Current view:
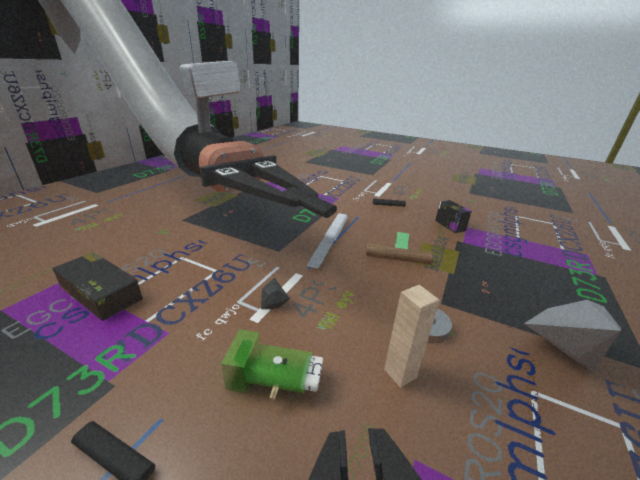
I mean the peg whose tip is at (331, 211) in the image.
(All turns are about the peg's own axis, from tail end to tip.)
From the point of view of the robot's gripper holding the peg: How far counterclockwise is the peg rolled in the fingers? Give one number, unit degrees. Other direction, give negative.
-14

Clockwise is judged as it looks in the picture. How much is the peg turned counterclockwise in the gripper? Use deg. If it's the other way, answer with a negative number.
14
